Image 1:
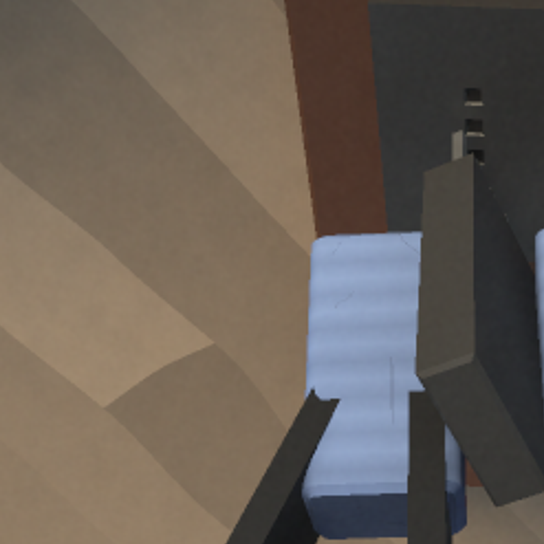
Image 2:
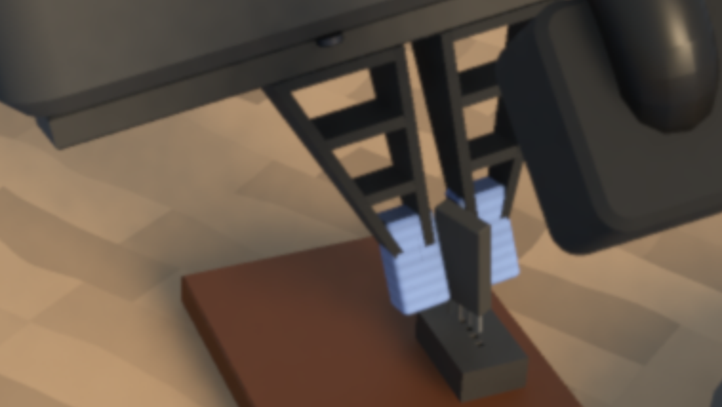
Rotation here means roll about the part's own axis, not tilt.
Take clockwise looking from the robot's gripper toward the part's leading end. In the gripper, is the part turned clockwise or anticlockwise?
anticlockwise
